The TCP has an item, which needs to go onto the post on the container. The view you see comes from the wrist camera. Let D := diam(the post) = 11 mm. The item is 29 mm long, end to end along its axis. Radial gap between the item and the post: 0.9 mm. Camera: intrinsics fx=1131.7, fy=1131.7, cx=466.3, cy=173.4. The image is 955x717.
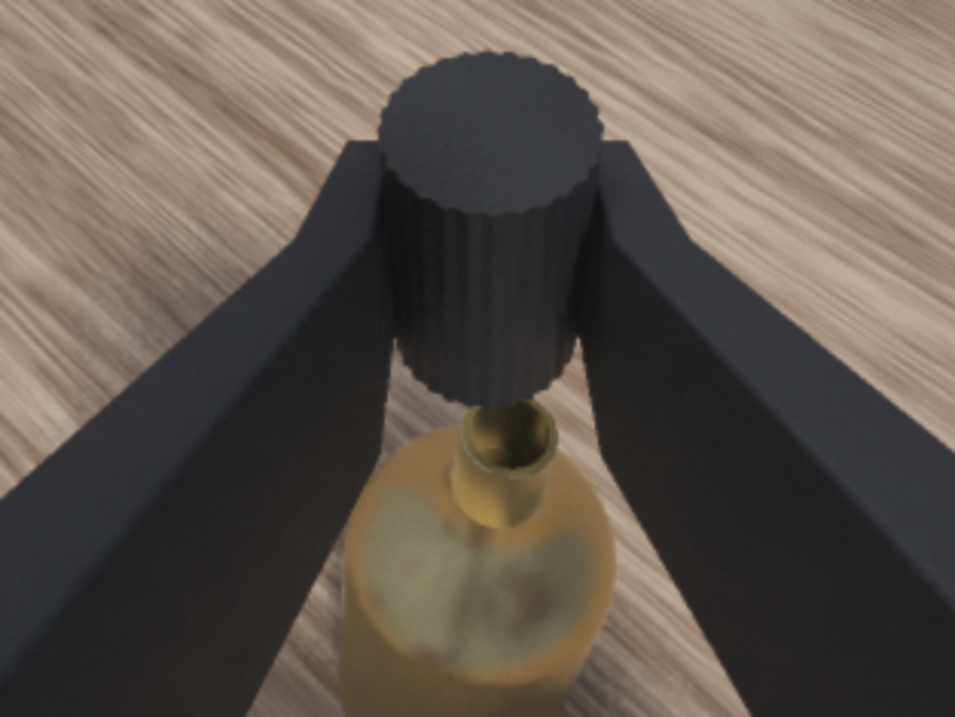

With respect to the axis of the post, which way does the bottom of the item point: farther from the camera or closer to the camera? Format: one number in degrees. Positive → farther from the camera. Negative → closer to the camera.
+3.5

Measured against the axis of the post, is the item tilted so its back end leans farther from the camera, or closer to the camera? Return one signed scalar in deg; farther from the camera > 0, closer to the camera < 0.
-3.5

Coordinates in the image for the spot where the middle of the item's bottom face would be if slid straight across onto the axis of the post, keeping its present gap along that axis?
[534, 333]

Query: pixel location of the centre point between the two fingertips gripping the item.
[486, 238]

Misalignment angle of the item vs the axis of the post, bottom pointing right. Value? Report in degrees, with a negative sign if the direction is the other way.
+5.1

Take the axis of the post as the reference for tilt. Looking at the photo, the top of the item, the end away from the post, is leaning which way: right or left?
left

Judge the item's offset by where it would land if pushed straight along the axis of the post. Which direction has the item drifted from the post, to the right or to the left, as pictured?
It has drifted to the left.

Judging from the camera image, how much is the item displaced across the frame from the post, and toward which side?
4.8 mm toward the left

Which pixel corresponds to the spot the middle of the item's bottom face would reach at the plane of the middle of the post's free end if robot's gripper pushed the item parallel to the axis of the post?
[467, 427]

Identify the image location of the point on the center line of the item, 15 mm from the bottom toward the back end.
[488, 234]
